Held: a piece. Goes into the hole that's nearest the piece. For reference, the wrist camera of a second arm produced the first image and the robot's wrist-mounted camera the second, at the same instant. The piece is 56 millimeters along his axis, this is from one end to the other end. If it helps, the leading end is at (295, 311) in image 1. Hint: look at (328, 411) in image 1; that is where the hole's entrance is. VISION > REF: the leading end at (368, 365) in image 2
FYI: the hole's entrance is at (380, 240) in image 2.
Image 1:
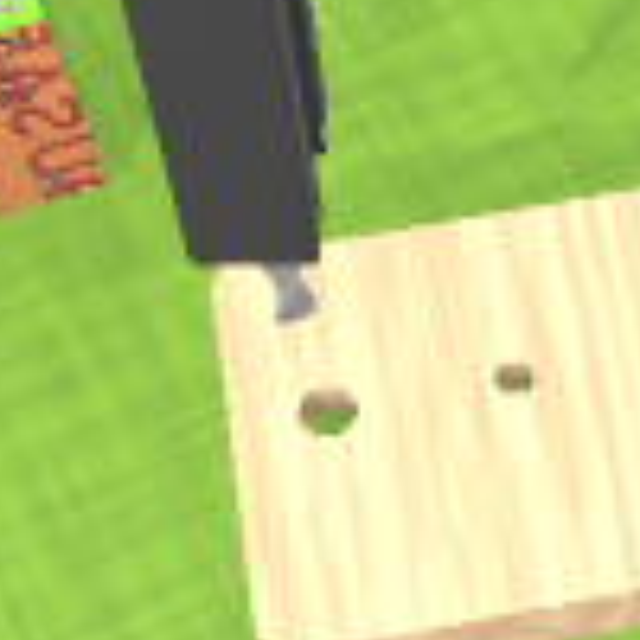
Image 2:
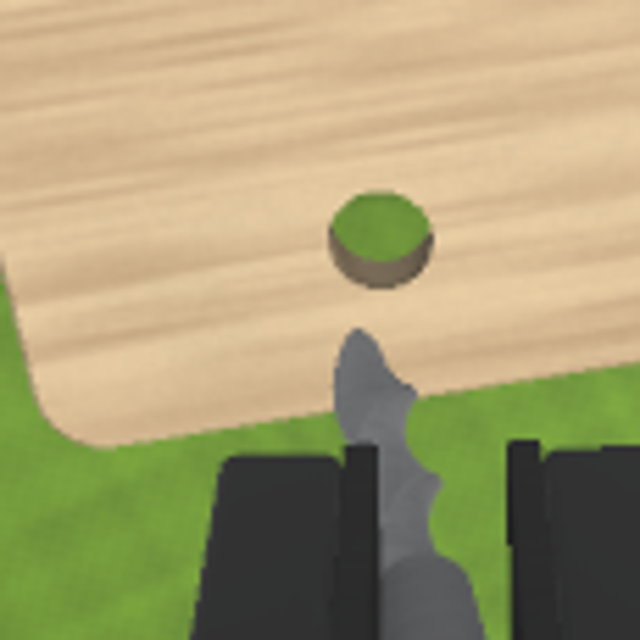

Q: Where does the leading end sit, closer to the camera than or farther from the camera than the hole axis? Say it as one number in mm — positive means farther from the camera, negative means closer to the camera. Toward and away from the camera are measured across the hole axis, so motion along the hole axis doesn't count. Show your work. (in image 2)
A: Image 2: leading end at (368, 365), hole at (380, 240)
Image 1: leading end at (295, 311), hole at (328, 411)
Let g be the gap along the axis, d the offset away from image 2's camera, and s the offset to the right in image 2
s ≈ -0.5 mm
In image 2 it looks 7.5 mm out along the axis: 0.35 g + 0.94 d = 7.5
In image 1 it looks 11.6 mm out along the axis: 0.55 g + 0.26 d - 0.79 s = 11.6
Solving: g = 20.1 mm, d = 0.5 mm
Final answer: 0.5
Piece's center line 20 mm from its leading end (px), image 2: (401, 504)
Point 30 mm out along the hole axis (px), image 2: (374, 423)
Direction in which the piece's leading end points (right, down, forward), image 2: [-0.20, -0.39, 0.90]
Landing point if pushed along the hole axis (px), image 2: (372, 248)
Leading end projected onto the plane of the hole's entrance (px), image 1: (323, 407)
